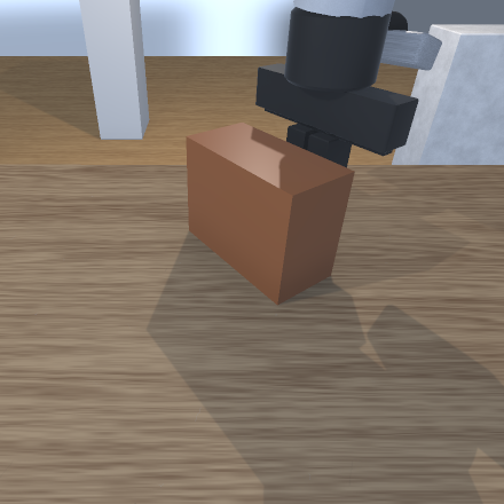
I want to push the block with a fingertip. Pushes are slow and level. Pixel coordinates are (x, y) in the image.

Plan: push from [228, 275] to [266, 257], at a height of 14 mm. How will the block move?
It slides, and turns counterclockwise by about 10° (seen from above).
